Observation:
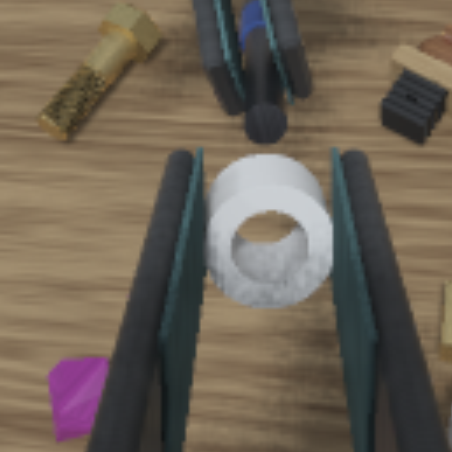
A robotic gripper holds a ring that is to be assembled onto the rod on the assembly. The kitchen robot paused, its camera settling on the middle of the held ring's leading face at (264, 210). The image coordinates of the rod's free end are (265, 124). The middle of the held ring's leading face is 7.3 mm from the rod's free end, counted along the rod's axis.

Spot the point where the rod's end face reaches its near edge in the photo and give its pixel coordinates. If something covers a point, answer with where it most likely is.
(264, 103)
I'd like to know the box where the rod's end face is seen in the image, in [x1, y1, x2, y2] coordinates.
[243, 103, 287, 145]
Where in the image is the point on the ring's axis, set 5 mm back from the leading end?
(267, 228)
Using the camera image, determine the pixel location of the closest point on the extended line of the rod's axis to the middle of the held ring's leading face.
(266, 145)
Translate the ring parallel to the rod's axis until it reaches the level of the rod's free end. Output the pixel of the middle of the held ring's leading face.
(263, 186)
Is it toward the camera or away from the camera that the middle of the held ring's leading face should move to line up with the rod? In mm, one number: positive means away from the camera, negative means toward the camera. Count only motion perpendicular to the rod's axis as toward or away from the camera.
-9.3
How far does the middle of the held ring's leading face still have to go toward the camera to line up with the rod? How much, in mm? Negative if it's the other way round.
9.3
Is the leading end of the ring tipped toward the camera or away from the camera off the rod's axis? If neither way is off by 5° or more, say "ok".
ok
